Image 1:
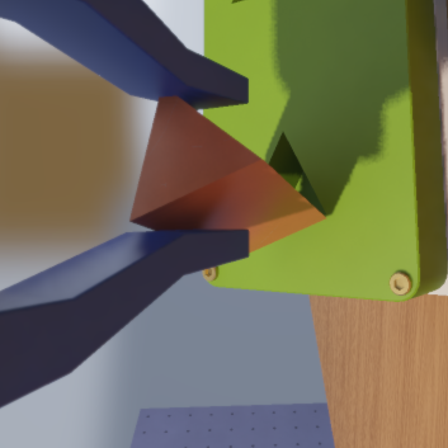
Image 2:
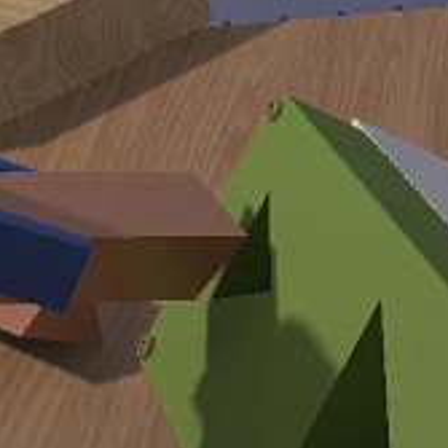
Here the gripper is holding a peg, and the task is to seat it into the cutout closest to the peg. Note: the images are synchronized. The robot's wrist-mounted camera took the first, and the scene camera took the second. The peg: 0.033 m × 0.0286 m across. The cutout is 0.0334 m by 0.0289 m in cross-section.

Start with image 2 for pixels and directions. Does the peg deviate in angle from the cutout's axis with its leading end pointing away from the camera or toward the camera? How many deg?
Away, 7.5°

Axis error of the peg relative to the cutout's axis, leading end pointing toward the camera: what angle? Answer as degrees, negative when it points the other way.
-7.5

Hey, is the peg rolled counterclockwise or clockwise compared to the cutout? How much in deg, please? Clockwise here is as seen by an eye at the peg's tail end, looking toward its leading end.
Counterclockwise, 25.5°

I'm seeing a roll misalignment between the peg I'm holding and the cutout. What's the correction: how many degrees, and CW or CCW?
25.5° CW

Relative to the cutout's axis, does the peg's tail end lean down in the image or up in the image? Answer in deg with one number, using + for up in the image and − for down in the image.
-20.5

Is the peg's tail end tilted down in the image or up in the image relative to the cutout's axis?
Down

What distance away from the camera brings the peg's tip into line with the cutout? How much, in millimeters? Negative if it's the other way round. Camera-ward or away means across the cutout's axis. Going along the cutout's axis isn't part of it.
-9

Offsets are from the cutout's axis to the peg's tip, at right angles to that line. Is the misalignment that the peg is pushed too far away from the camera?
Yes
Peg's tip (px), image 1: (270, 212)
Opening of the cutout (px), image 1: (283, 186)
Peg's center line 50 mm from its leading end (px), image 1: (209, 170)
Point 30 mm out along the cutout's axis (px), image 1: (226, 183)
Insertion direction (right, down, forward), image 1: [0.57, 0.11, 0.81]
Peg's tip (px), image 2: (211, 235)
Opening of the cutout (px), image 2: (249, 259)
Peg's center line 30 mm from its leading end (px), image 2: (109, 236)
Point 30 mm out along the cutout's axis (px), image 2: (151, 216)
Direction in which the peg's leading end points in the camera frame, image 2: [0.89, 0.10, 0.45]
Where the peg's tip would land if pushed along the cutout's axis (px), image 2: (239, 248)
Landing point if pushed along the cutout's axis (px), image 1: (285, 212)

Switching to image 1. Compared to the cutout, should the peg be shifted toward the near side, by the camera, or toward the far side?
Toward the far side, 1 mm.

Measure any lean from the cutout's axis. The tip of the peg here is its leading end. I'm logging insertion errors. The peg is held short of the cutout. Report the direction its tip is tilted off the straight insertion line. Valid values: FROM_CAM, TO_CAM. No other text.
FROM_CAM

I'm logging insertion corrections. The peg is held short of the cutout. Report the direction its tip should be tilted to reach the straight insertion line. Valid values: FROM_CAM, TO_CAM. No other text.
TO_CAM
